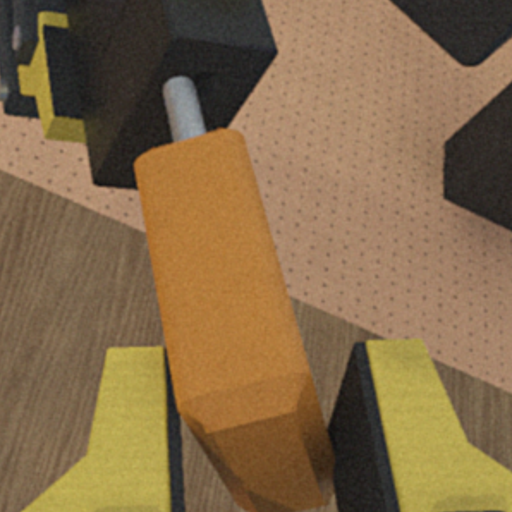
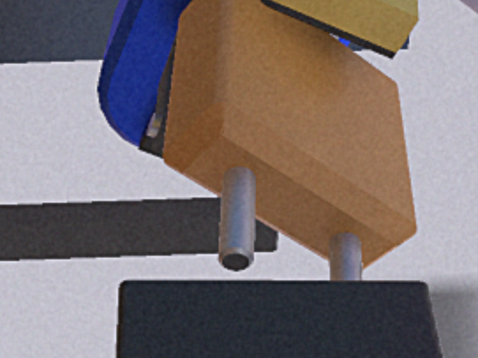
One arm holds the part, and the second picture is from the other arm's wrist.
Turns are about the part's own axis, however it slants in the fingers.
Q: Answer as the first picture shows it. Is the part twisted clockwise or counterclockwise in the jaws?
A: counterclockwise
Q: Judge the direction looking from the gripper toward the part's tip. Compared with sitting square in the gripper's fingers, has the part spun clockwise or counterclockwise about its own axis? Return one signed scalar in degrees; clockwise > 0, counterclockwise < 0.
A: -14
